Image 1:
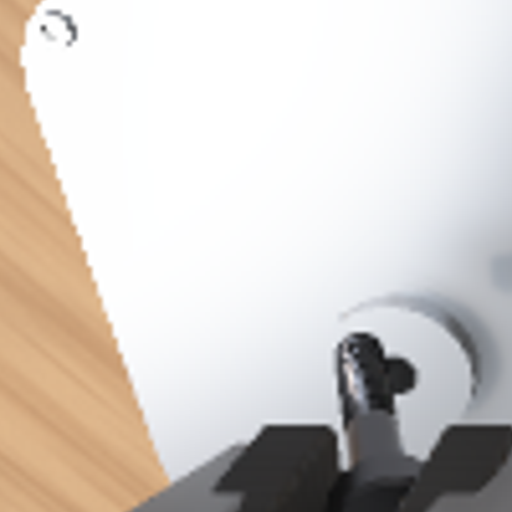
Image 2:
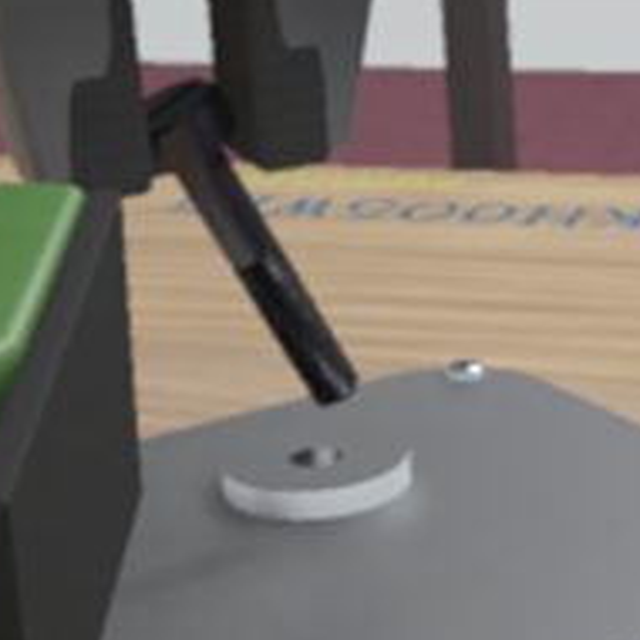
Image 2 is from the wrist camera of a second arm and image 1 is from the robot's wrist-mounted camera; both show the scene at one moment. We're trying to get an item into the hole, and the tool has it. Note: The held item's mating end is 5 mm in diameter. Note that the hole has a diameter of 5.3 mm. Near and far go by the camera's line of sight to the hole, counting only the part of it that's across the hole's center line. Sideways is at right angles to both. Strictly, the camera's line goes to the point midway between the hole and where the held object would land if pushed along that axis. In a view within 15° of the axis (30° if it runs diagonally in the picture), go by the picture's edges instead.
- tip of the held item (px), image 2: (338, 391)
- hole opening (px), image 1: (395, 374)
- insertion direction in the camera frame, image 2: [0.04, 0.93, 0.38]
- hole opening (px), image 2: (315, 457)

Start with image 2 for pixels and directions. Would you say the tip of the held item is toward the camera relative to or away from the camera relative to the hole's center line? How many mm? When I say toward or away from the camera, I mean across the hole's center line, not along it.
toward, 8.5 mm

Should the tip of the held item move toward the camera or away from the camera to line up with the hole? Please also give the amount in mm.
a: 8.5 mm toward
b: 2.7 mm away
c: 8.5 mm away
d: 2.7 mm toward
c
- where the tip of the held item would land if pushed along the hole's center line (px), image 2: (347, 486)
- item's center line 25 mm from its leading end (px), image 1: (380, 483)

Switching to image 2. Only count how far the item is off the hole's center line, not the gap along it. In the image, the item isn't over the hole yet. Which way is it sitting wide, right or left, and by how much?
Right, 2.7 mm

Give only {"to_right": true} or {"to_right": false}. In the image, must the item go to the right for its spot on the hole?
{"to_right": false}
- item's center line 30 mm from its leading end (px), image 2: (174, 122)

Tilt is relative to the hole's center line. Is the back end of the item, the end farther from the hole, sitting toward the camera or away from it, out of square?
Toward the camera

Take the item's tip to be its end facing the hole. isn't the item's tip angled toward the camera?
no
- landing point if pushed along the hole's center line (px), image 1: (390, 307)

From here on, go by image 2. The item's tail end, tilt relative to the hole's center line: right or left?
left
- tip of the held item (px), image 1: (359, 351)
